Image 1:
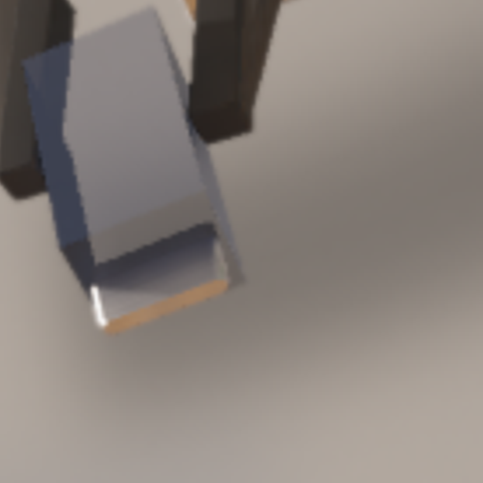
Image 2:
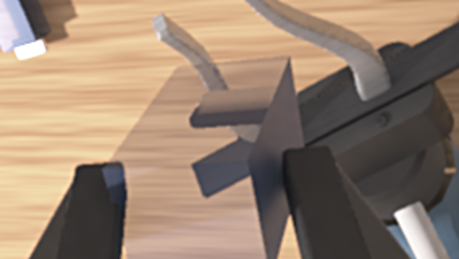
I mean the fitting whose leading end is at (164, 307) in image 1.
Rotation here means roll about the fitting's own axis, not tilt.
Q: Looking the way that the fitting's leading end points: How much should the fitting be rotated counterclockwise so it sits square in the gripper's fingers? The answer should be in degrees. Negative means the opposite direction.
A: -7.5
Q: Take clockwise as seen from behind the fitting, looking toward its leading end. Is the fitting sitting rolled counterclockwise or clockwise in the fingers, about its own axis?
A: Counterclockwise
